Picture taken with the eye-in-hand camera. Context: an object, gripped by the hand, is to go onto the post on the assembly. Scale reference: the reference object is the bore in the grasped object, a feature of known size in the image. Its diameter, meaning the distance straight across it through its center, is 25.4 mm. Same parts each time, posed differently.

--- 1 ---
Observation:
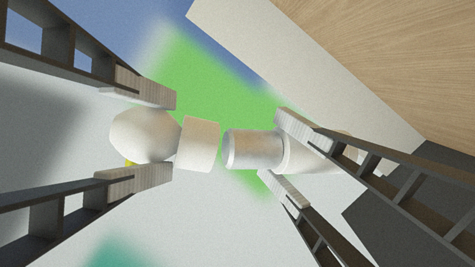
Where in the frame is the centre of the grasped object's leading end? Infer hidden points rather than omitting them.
(212, 147)

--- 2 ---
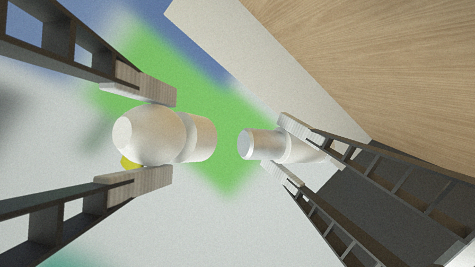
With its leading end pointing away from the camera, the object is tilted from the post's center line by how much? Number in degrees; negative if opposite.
33.6
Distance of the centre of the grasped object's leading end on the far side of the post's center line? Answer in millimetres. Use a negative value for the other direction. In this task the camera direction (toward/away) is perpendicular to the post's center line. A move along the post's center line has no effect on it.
-2.3
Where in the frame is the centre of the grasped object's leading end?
(199, 138)

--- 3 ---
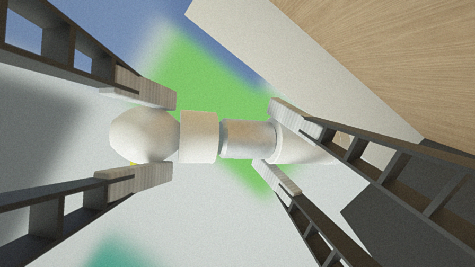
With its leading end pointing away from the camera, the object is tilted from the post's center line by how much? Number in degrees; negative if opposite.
0.0
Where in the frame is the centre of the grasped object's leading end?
(213, 137)

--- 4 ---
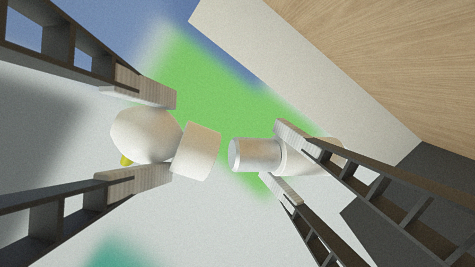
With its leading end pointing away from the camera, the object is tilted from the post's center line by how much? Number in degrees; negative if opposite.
2.1
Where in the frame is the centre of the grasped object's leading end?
(210, 156)

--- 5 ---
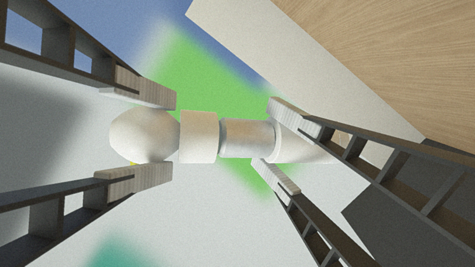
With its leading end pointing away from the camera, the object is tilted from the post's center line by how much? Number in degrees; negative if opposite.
0.0
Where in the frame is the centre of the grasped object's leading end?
(213, 137)

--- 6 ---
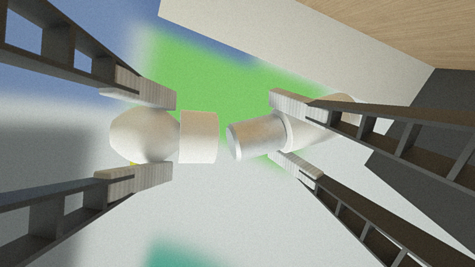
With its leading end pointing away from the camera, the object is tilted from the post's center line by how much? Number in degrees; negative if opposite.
4.1
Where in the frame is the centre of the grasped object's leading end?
(213, 137)

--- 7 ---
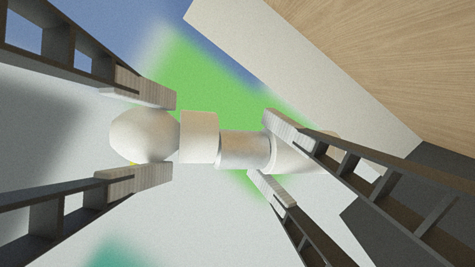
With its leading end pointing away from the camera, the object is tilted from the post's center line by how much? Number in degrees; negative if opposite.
0.0
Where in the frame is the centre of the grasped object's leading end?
(213, 137)

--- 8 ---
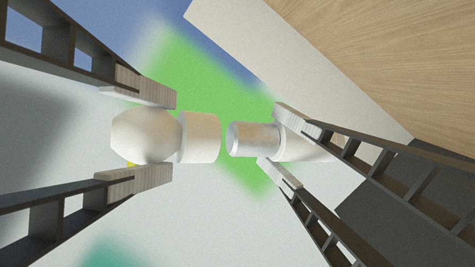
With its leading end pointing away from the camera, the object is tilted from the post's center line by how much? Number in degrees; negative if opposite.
9.8
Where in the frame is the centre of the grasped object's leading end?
(211, 138)
